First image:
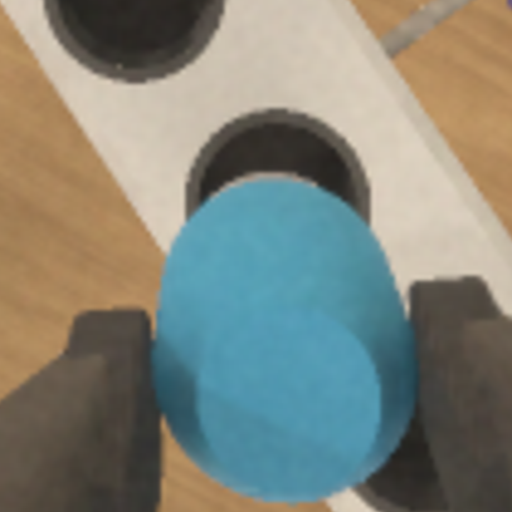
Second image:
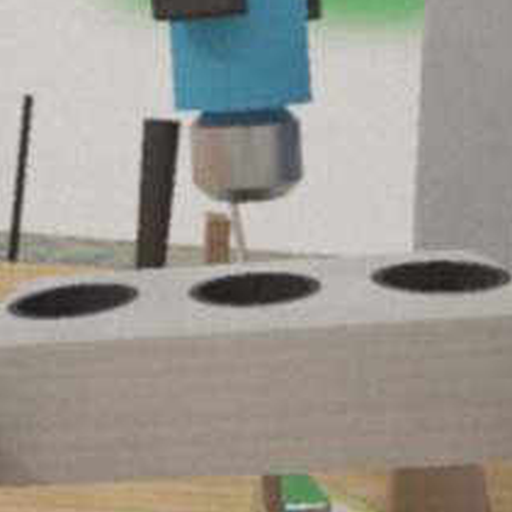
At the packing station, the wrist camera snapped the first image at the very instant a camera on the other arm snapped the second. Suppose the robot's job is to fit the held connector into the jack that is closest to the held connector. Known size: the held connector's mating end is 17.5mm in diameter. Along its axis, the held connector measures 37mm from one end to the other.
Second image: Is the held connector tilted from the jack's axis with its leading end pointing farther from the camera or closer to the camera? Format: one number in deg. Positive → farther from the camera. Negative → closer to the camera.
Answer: +2
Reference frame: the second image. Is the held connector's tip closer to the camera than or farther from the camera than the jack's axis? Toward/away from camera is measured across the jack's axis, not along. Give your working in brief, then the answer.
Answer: The second image: leading end at [249, 195], jack at [254, 288]
The first image: leading end at [271, 253], jack at [277, 204]
Let g be the gap along the axis, d the offset away from the second image's camera, and s the offset to the right in the second image
s ≈ 0.4 mm
In the second image it looks 13.6 mm out along the axis: 0.97 g + 0.25 d = 13.6
In the first image it looks -1.8 mm across the axis (right is positive): 0.94 d + 0.33 s = -1.8
Solving: g = 14.6 mm, d = -2.1 mm
=> closer
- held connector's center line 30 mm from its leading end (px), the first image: [284, 364]
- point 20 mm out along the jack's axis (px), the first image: [290, 253]
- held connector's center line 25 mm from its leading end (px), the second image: [238, 35]
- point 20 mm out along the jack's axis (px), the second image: [244, 159]
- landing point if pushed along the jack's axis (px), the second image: [257, 291]
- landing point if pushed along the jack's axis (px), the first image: [264, 217]
